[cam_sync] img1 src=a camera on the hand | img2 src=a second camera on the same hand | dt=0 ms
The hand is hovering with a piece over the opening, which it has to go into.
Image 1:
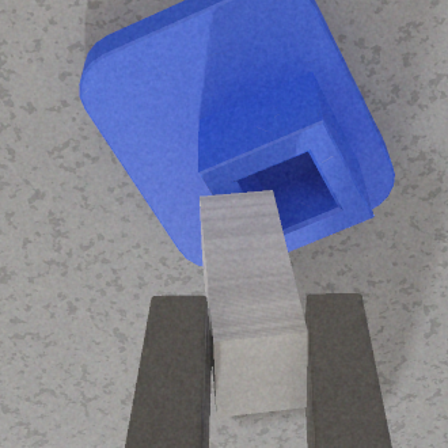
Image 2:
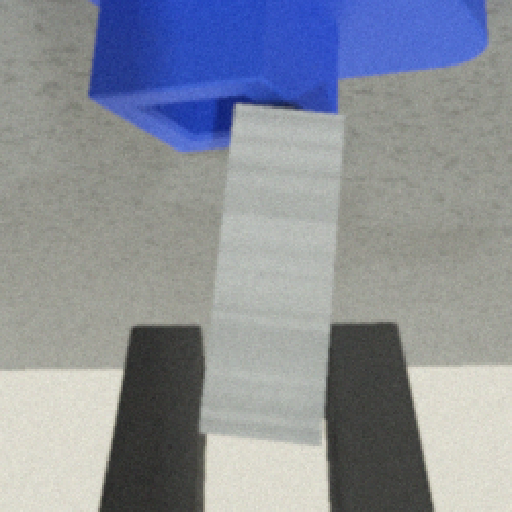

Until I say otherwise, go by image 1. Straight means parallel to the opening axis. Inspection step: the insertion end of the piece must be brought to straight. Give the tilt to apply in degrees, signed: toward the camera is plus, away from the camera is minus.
6°
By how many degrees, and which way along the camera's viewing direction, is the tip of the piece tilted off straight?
6° away from the camera
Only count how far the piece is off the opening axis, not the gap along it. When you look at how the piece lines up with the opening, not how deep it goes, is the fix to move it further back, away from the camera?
No
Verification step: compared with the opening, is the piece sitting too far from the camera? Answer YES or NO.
YES
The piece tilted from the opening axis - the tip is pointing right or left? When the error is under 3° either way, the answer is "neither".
left
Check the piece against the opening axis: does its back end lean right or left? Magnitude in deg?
right, 4°
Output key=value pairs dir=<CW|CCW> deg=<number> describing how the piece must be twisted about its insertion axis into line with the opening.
dir=CCW deg=24
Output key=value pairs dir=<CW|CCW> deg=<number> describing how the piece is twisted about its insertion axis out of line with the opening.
dir=CW deg=24
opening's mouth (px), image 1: (288, 196)
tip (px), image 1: (237, 224)
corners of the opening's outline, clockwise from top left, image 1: (236, 183), (308, 153), (338, 209), (269, 237)
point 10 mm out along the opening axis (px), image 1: (294, 235)
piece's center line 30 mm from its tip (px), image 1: (257, 346)
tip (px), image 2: (289, 120)
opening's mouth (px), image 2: (216, 119)
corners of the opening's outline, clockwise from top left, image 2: (143, 108), (242, 97), (287, 130), (194, 139)
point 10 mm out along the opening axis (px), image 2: (211, 197)
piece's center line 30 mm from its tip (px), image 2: (265, 382)
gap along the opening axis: 1.3 mm
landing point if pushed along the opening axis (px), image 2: (289, 111)
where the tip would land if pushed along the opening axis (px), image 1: (236, 220)
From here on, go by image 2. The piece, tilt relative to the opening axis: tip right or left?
right
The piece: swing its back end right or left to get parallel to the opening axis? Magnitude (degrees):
right, 3°
